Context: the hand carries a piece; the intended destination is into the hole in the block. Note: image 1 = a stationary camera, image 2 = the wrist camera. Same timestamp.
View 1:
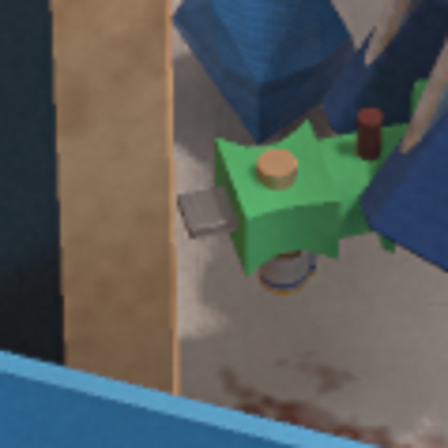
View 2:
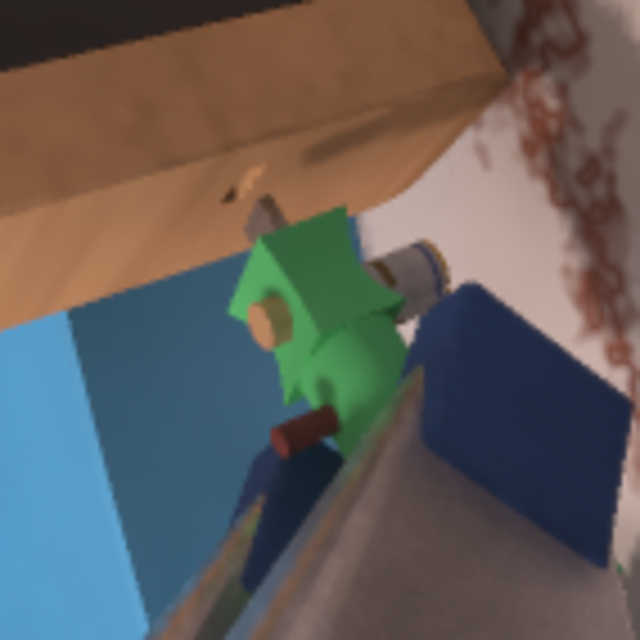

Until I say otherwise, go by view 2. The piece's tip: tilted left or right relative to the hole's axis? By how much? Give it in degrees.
4 deg left
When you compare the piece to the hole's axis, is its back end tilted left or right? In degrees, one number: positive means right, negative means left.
4
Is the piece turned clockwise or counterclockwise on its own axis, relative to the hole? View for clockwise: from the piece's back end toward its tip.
Counterclockwise
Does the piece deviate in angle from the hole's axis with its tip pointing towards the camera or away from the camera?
Away
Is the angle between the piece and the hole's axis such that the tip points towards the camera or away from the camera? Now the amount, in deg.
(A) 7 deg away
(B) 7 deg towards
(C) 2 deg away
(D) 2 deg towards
A
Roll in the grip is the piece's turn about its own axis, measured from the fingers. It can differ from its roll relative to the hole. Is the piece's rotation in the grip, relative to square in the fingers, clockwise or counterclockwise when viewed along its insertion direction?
Counterclockwise
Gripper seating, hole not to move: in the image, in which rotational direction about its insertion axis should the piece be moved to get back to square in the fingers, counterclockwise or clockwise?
Clockwise
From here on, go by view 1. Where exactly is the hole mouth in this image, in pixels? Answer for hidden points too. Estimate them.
[156, 219]
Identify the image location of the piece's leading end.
[183, 216]
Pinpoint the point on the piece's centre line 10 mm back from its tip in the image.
[283, 197]
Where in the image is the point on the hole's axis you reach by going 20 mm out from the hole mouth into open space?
[363, 200]
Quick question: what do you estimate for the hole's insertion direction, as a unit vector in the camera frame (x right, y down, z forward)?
[-0.99, 0.09, -0.13]
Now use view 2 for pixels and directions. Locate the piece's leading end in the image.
[256, 212]
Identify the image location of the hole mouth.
[242, 185]
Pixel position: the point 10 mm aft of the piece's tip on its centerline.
[318, 312]
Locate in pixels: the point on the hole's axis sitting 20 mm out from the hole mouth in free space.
[358, 402]
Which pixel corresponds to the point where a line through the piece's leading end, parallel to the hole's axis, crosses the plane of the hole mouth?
[242, 185]
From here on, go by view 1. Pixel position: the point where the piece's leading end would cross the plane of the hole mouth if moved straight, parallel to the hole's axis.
[156, 219]
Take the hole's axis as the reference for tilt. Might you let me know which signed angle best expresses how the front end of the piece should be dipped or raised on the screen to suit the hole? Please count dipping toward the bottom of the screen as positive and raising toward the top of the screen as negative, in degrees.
-5°
